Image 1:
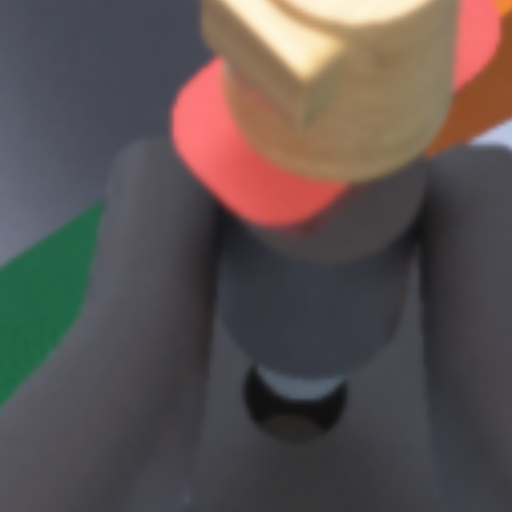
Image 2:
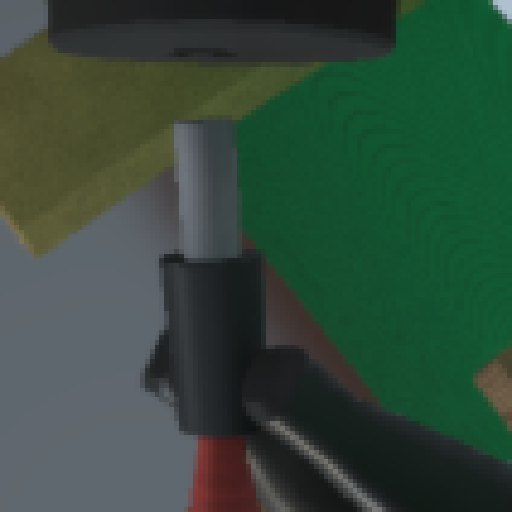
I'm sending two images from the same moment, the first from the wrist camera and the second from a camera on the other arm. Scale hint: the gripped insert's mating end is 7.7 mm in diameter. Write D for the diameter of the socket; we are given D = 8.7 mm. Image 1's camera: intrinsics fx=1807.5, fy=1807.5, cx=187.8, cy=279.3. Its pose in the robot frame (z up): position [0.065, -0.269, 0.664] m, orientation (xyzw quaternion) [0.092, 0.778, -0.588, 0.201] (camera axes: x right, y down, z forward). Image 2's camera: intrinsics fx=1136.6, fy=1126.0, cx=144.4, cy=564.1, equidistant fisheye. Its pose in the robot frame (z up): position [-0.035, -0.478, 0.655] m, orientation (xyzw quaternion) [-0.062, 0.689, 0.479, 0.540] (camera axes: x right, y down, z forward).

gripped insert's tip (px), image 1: (302, 354)
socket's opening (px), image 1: (295, 392)
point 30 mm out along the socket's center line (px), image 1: (312, 241)
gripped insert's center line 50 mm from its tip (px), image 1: (332, 110)
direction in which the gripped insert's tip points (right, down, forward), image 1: [0.03, 0.30, 0.95]
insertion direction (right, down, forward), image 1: [0.01, 0.41, 0.91]
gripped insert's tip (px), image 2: (203, 119)
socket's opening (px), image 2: (202, 53)
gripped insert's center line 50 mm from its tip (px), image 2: (224, 481)
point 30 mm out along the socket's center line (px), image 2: (201, 282)
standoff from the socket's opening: 8.7 mm
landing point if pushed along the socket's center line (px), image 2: (203, 53)
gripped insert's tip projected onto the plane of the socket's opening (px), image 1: (298, 392)
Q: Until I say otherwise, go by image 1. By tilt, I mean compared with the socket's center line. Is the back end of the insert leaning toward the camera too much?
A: Yes
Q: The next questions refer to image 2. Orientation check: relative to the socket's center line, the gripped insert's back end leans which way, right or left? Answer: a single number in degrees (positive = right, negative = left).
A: +4
